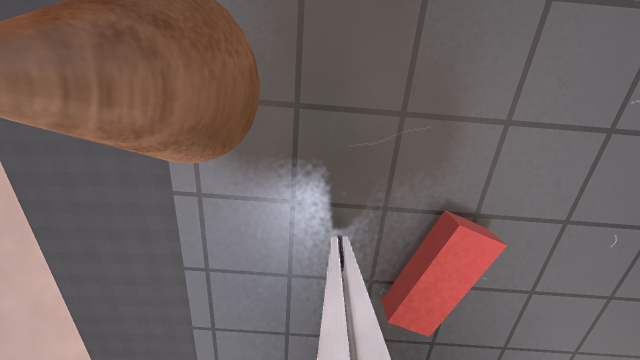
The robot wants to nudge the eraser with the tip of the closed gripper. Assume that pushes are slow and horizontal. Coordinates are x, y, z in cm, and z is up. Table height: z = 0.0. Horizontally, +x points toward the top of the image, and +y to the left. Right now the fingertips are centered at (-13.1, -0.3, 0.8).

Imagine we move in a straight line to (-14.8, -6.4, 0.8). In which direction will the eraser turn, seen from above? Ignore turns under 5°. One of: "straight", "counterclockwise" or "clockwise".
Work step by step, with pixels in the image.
The push goes from (339, 240) to (468, 273).
In the image, it goes mostly right.
The center of mass is at (436, 276).
The push's line passes above the center of mass.
Pushing right, above the center of mass, turns it clockwise.
Answer: clockwise

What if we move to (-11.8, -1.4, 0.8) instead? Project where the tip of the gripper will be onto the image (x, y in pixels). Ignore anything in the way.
(365, 214)
